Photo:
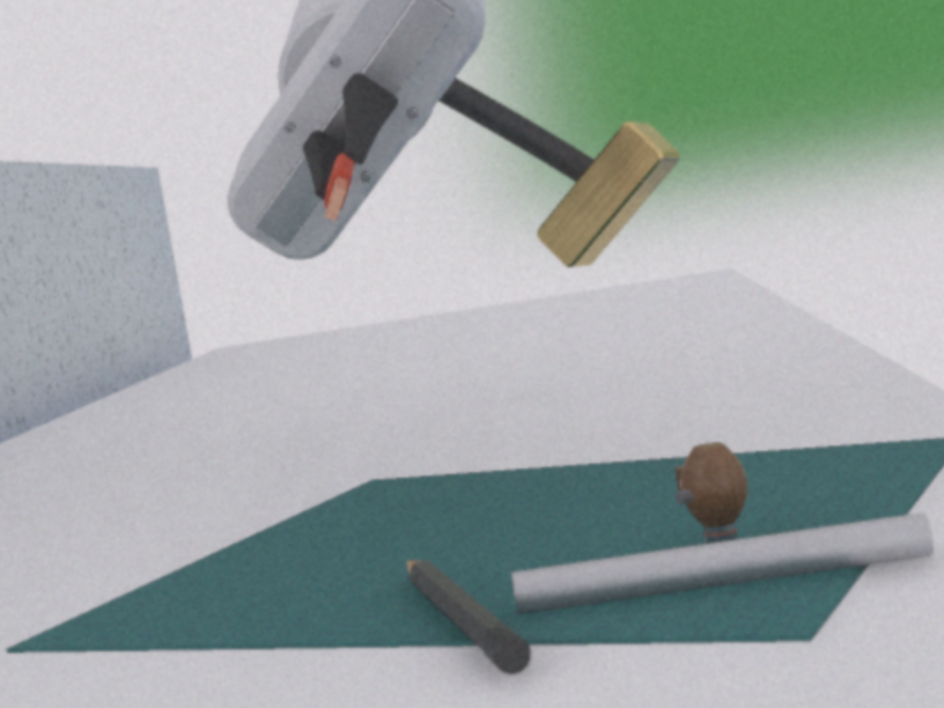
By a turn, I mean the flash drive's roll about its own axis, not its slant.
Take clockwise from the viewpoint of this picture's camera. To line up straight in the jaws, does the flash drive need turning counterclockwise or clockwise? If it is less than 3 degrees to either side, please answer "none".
Clockwise

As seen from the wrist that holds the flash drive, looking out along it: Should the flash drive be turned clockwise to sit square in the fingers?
No

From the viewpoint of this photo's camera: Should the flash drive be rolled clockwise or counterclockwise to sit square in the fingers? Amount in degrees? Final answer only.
16 degrees clockwise
